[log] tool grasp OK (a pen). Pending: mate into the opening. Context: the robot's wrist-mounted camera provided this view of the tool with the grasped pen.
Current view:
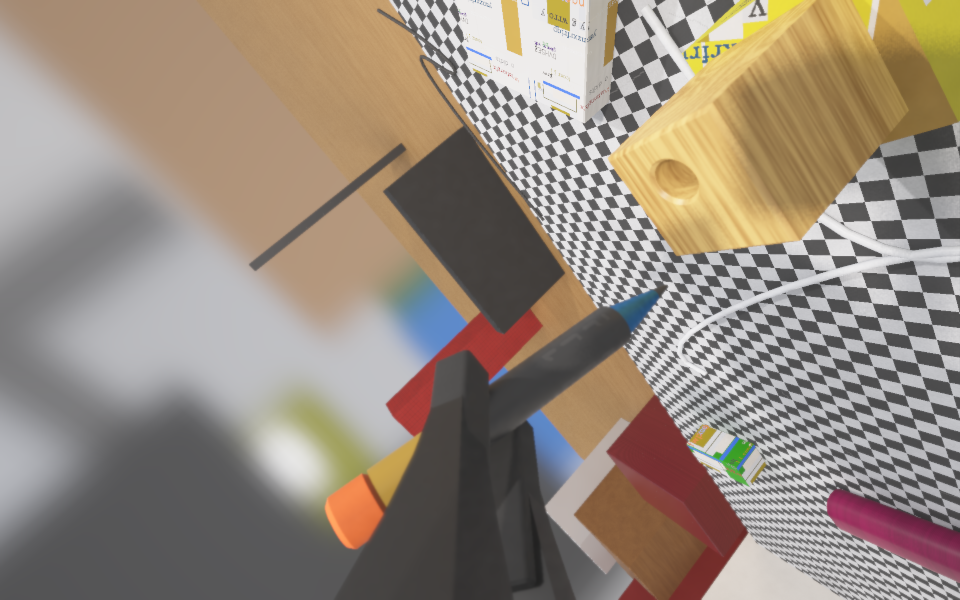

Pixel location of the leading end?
[666, 286]
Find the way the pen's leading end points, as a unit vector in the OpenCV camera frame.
[0.80, -0.49, 0.33]
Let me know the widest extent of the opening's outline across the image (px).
48 px
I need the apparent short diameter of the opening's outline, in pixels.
34 px
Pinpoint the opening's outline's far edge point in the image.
[664, 195]
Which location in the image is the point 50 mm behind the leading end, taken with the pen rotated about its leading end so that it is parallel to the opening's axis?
[524, 442]
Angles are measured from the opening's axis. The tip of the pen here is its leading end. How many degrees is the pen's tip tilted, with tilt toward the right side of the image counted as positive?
10°
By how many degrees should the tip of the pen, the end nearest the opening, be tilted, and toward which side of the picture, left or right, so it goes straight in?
10° to the left
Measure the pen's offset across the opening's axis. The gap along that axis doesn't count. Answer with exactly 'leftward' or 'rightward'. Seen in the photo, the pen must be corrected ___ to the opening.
leftward
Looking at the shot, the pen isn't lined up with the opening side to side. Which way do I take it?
Left
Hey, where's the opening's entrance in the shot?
[673, 182]
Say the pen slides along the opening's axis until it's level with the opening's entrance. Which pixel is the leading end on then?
[693, 256]
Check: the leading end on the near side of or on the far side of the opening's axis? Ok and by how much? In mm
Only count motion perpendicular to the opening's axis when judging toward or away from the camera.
far side, 16 mm
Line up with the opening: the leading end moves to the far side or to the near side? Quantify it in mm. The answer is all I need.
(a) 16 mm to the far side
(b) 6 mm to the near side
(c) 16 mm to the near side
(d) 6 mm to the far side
c
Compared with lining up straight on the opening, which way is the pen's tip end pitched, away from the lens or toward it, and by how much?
Away from the lens, 9°
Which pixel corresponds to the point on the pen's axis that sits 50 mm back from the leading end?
[502, 405]
